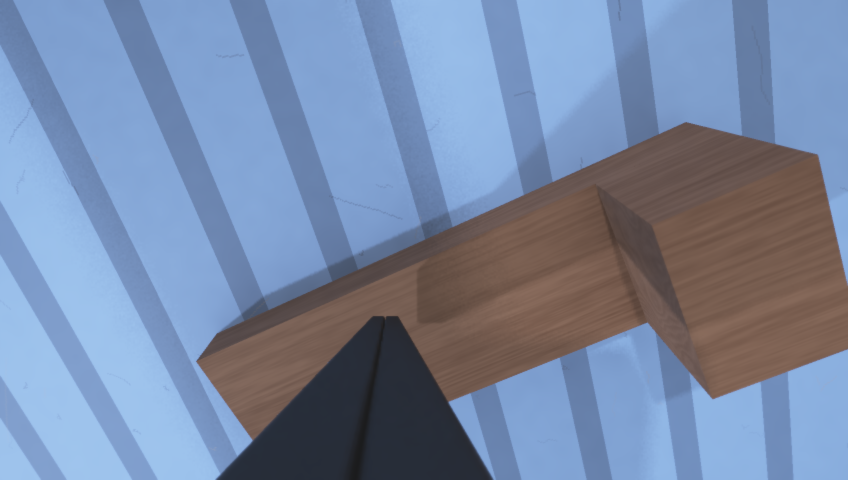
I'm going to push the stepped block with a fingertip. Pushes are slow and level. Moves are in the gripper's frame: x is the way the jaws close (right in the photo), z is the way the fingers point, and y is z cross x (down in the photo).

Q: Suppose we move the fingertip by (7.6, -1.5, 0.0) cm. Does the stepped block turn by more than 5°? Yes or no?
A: No
